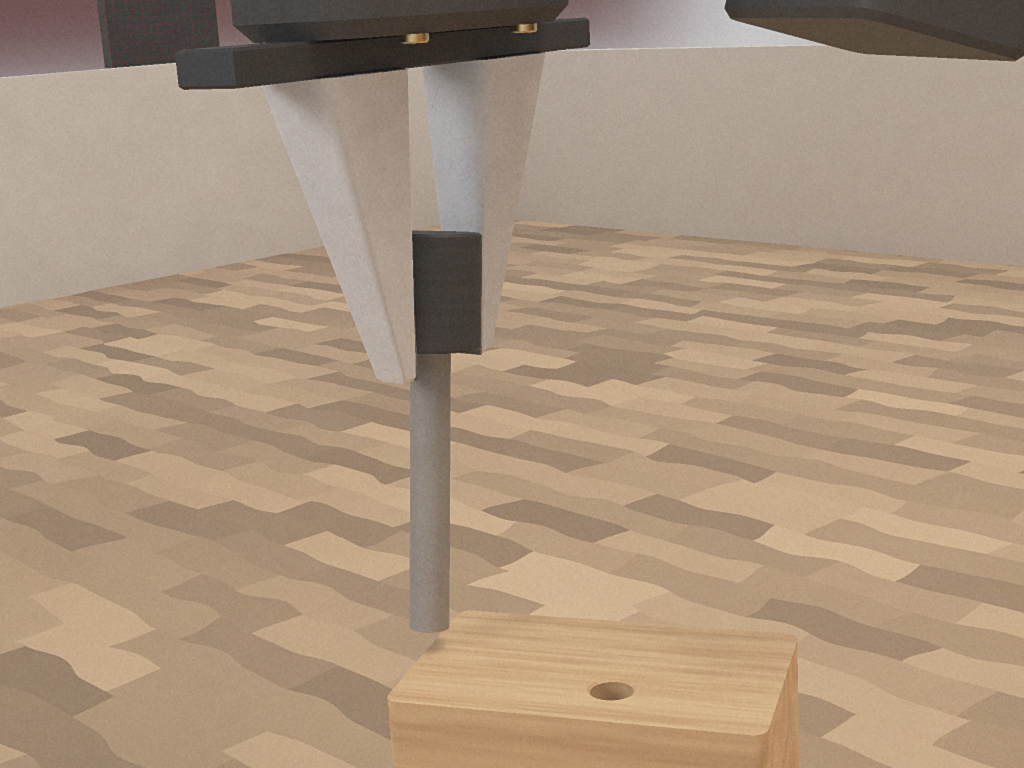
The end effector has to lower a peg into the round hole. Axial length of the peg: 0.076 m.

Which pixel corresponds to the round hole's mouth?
(611, 689)
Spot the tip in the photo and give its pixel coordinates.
(429, 626)
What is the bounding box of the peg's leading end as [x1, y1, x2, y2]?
[409, 621, 449, 632]
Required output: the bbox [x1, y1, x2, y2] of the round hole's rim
[590, 679, 633, 699]
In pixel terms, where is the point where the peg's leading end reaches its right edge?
(449, 626)
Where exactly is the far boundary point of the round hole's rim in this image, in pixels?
(609, 679)
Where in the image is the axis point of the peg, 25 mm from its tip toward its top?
(429, 499)
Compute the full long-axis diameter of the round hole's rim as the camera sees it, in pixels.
44
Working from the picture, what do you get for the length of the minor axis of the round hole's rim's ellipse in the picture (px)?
20
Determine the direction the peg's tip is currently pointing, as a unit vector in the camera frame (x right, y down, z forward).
[-0.01, 0.99, 0.13]
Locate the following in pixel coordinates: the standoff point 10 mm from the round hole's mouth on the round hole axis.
(609, 637)
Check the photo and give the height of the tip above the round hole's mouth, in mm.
4.3
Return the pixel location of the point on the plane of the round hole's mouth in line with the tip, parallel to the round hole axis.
(431, 647)
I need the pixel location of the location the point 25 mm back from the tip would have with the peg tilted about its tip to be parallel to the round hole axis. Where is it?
(420, 504)
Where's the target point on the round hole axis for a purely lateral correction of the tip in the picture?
(610, 666)
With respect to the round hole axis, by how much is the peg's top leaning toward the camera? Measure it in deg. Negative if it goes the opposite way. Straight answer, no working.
-7
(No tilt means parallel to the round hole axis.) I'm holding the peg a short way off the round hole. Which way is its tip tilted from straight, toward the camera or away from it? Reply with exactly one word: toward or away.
toward
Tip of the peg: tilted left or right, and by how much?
Left by 4°
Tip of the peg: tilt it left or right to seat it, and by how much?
Right by 4°
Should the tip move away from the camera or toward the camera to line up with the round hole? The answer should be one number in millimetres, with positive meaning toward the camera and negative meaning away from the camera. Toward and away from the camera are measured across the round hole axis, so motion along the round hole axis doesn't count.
22.9
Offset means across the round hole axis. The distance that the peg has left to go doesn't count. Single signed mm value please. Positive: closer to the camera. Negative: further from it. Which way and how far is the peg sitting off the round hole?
-22.9
